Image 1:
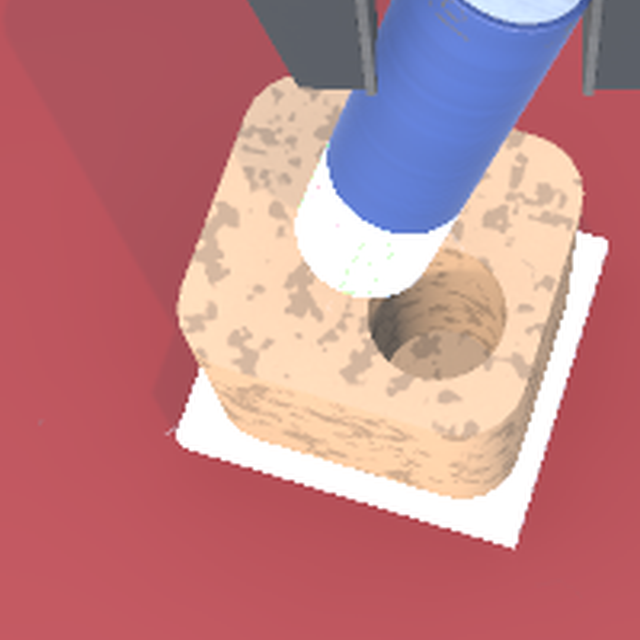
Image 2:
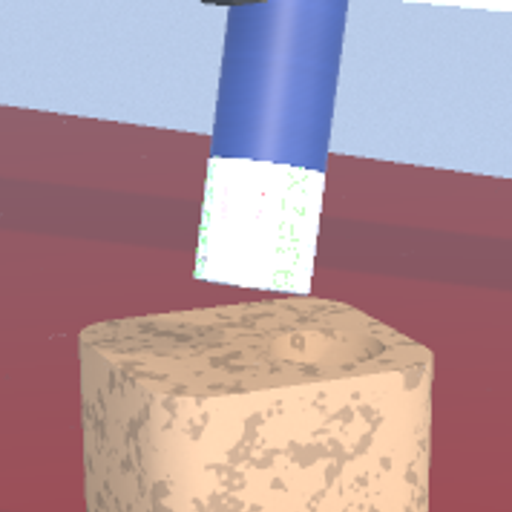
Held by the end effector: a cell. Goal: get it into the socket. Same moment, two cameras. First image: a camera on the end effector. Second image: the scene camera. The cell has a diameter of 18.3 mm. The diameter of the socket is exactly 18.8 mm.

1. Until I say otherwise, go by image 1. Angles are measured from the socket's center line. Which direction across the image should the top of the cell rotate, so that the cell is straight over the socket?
Left
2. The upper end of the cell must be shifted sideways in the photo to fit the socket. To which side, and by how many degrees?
Left, 17°
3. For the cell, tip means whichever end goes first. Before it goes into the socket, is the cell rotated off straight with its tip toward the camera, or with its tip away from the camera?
It's rotated with its tip toward the camera.
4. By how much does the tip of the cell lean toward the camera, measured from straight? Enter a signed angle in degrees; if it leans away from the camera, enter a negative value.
4°
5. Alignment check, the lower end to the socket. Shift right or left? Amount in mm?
Right, 8.3 mm
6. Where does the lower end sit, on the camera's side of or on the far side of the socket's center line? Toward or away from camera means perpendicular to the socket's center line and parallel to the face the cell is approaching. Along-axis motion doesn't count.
Far side
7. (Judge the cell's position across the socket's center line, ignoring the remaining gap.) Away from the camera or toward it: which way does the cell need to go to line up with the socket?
toward
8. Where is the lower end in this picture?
[364, 234]
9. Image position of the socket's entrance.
[437, 312]
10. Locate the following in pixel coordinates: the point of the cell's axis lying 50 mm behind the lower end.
[471, 31]
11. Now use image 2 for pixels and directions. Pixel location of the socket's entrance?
[326, 347]
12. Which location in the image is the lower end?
[251, 287]
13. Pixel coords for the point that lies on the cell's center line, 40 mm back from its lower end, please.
[285, 27]
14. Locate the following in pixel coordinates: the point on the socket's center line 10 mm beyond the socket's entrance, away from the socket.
[327, 285]
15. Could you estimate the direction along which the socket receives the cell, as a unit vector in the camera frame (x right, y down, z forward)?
[-0.01, 0.90, 0.43]
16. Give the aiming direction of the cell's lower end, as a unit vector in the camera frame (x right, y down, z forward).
[-0.14, 0.98, 0.16]
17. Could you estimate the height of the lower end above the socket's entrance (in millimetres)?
9.8 mm
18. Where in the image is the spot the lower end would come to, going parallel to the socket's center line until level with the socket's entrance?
[251, 348]
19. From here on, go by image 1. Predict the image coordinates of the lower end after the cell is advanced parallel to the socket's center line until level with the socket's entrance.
[368, 260]
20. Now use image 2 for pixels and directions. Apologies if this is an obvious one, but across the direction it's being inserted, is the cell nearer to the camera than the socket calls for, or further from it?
nearer
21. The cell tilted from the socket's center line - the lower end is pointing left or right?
Left
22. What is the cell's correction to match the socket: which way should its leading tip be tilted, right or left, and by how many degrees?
Right, 8 degrees
